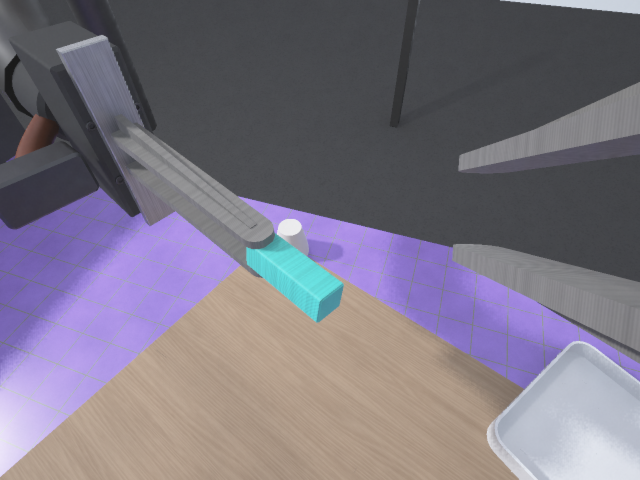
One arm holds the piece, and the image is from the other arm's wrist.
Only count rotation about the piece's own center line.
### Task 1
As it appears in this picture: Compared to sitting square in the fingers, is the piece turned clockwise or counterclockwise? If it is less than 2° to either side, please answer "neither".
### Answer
Clockwise
